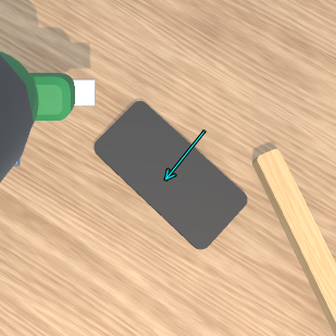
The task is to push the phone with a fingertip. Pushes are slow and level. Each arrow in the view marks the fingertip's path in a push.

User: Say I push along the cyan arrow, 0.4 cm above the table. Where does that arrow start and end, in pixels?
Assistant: From [204, 131] to [166, 179]

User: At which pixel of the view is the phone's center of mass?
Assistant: [169, 173]

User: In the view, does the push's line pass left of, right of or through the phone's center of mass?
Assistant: Through it

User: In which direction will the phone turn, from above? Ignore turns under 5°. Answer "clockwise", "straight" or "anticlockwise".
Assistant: straight
